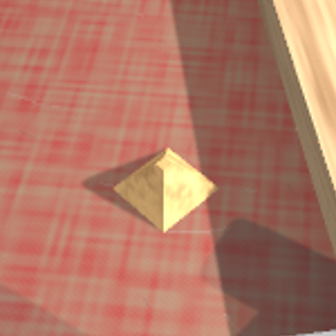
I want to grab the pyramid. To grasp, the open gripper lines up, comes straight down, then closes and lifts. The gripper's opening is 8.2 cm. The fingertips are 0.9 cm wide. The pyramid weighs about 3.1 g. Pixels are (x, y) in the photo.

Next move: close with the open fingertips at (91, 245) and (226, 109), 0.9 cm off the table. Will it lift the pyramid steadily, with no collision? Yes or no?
No
